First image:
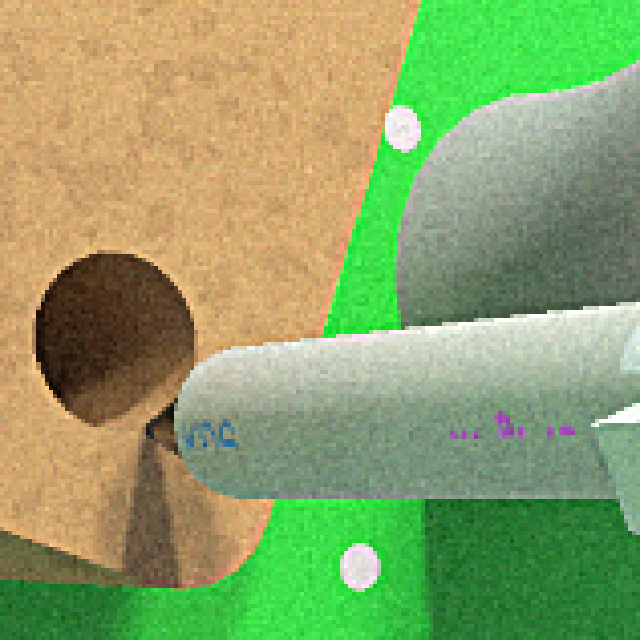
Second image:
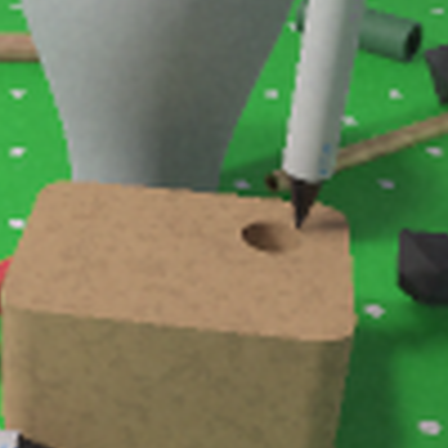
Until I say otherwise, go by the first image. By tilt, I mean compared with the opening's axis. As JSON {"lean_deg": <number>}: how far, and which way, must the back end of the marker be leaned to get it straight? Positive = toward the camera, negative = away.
{"lean_deg": -4}
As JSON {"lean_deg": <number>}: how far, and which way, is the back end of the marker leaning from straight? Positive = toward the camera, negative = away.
{"lean_deg": 4}
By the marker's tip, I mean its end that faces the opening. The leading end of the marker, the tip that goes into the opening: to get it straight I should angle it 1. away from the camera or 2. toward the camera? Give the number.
2
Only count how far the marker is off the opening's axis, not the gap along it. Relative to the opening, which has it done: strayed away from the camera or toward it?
away
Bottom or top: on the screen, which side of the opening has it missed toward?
bottom
